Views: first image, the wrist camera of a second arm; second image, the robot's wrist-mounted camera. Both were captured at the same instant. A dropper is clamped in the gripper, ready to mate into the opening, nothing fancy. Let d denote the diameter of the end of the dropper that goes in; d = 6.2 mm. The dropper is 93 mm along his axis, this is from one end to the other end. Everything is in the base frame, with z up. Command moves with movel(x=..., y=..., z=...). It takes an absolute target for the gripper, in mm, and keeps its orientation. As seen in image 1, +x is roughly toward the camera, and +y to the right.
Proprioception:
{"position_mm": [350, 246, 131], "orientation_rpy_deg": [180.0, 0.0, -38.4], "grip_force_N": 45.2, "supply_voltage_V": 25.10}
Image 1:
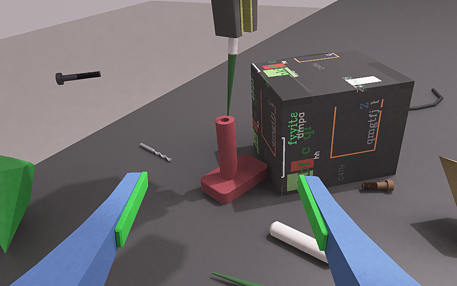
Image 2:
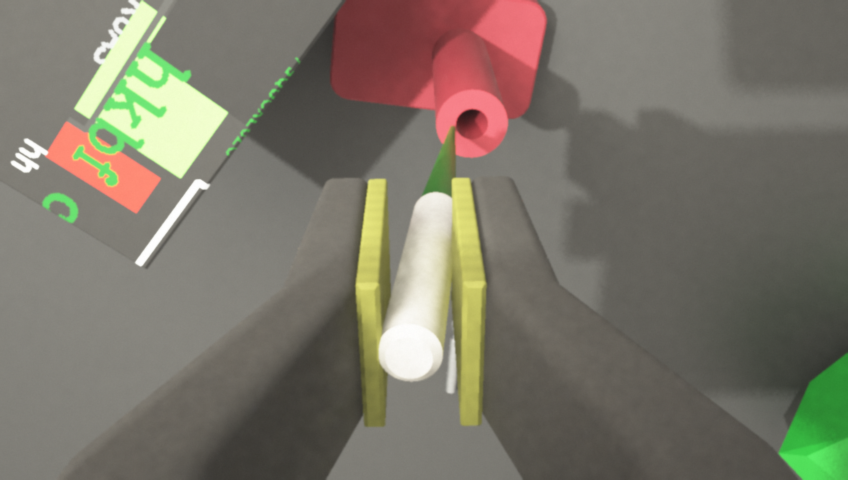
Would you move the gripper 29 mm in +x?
movel(x=379, y=246, z=131)

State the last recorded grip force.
45.2 N
